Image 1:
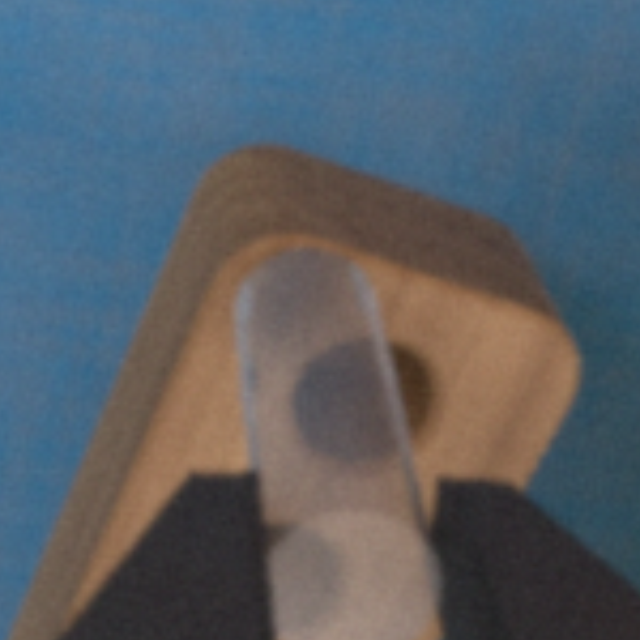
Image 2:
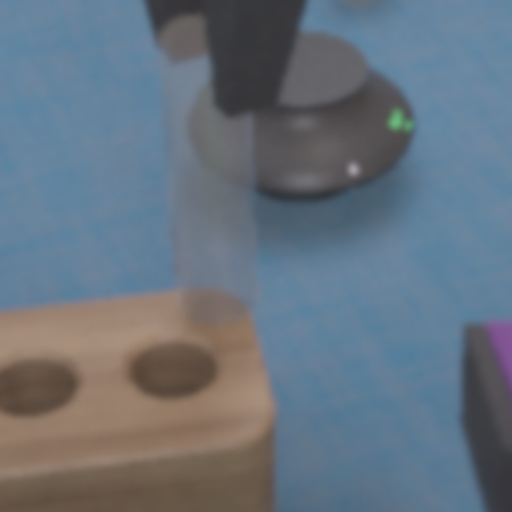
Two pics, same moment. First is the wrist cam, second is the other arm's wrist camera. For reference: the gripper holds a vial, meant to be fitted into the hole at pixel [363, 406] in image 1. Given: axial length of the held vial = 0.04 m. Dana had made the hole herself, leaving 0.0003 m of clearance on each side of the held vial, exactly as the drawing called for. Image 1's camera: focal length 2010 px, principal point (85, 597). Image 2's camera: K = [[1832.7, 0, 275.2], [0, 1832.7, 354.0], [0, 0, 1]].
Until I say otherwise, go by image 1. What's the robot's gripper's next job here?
Swing the vial's tail end 2.3 degrees to the right, pivoting on its leading end. Shift the vial 2 mm to the right and 11 mm away from the viewer. Then push it straight in.

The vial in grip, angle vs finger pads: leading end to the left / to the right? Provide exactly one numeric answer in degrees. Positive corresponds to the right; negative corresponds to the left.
0.0
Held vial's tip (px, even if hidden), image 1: (304, 308)
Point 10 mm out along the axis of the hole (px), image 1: (381, 468)
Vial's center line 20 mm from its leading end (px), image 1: (324, 430)
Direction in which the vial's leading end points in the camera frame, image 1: [0.02, -0.54, 0.84]
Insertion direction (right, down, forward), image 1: [-0.02, -0.55, 0.83]
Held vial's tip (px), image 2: (217, 303)
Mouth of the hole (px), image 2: (172, 364)
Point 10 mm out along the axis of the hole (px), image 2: (168, 306)
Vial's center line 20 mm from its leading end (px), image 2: (210, 177)
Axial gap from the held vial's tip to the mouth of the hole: 2 mm
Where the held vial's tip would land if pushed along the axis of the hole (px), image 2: (217, 315)
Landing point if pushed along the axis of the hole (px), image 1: (301, 296)

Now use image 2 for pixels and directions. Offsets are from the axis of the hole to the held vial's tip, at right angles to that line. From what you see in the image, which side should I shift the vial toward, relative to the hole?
The left

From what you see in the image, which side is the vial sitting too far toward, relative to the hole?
The right

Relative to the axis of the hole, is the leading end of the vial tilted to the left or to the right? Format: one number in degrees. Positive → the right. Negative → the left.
+0.3

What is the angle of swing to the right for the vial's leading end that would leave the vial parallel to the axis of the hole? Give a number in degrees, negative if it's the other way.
-0.3
